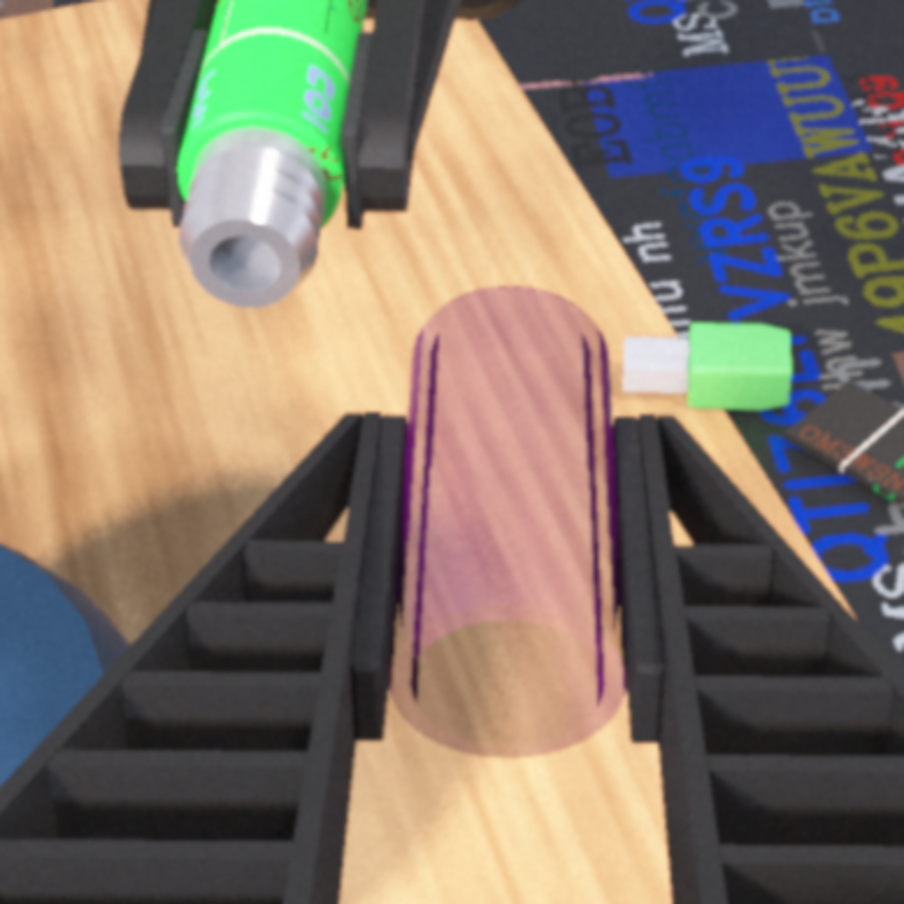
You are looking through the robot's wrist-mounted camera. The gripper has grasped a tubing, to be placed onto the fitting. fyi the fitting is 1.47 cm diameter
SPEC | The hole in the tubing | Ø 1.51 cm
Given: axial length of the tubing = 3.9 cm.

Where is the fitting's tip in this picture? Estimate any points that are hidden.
[244, 264]
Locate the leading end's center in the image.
[510, 362]
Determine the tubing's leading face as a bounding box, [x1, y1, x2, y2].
[412, 284, 609, 435]
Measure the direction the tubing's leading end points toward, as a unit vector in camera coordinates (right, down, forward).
[0.00, -0.69, 0.72]
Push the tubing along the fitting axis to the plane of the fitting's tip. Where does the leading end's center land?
[511, 222]
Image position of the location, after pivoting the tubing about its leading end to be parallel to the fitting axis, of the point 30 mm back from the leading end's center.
[508, 600]
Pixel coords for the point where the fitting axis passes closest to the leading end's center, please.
[218, 405]
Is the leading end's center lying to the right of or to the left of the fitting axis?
right
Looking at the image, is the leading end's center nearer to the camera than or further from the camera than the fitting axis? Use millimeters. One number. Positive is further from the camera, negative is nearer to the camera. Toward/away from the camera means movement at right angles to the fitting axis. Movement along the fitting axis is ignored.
-9.1
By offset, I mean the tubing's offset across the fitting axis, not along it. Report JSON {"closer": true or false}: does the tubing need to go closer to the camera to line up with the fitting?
{"closer": false}
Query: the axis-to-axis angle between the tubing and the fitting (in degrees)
0°
